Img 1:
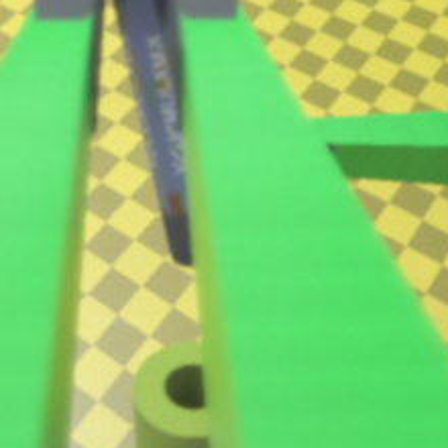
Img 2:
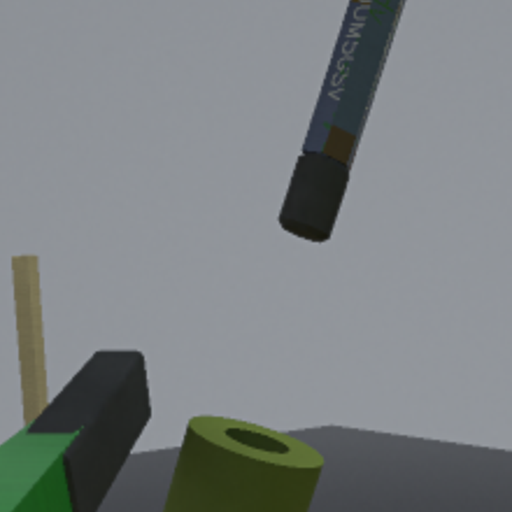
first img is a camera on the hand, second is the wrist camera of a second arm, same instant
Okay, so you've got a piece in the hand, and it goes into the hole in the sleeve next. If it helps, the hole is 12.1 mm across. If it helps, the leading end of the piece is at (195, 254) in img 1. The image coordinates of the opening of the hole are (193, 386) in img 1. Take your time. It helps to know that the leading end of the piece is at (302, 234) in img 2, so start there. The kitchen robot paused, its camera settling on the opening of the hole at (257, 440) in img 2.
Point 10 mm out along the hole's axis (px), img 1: (192, 350)
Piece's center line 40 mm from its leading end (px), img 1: (155, 65)
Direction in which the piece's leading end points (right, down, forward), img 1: [0.18, 0.88, 0.45]
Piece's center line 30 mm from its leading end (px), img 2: (359, 59)
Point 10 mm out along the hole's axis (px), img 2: (273, 387)
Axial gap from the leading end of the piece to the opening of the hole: 36.4 mm
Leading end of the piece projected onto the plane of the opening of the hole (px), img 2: (241, 436)
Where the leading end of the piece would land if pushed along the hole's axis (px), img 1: (197, 397)

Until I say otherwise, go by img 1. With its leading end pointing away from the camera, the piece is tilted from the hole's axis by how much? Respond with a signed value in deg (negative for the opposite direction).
1

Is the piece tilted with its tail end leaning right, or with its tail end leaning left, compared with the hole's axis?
Left

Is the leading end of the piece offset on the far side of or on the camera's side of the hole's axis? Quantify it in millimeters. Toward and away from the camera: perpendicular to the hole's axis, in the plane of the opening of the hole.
Camera's side, 2.8 mm

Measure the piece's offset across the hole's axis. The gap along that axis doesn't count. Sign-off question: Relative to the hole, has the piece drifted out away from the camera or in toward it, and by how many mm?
In toward the camera, 2.8 mm

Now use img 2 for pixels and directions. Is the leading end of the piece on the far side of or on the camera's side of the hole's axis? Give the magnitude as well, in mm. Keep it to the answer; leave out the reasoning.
Camera's side, 0.2 mm
